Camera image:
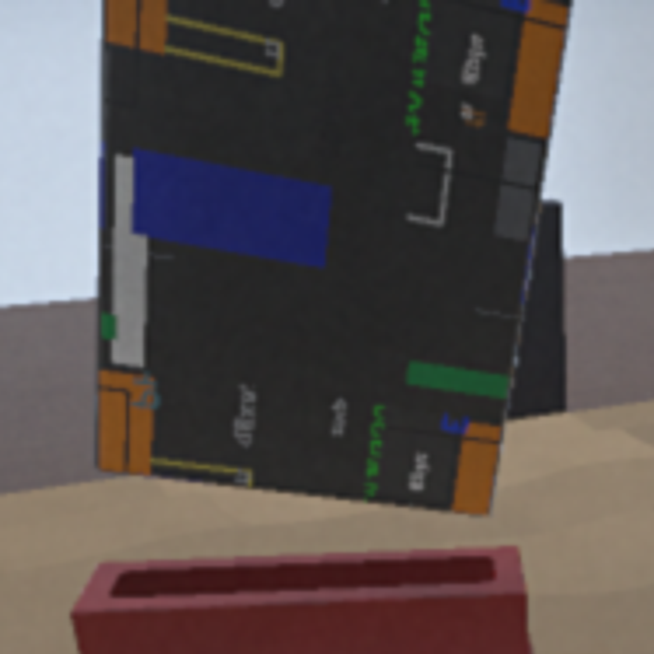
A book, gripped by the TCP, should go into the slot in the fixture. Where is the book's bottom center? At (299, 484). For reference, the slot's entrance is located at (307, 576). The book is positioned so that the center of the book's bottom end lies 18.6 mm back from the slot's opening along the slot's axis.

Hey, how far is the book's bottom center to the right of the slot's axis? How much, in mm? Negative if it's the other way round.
1
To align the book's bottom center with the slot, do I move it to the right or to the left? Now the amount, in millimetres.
left, 1 mm
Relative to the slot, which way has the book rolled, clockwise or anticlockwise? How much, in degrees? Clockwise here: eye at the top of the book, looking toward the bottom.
anticlockwise, 8 deg
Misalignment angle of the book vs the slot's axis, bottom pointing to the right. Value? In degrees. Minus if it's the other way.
-12
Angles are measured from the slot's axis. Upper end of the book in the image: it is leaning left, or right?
right
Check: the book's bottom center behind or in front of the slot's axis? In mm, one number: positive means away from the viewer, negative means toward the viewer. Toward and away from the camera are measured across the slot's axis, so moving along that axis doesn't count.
-3
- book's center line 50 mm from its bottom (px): (326, 191)
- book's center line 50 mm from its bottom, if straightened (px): (261, 184)
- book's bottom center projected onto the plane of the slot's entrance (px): (311, 581)
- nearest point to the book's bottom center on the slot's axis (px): (295, 480)
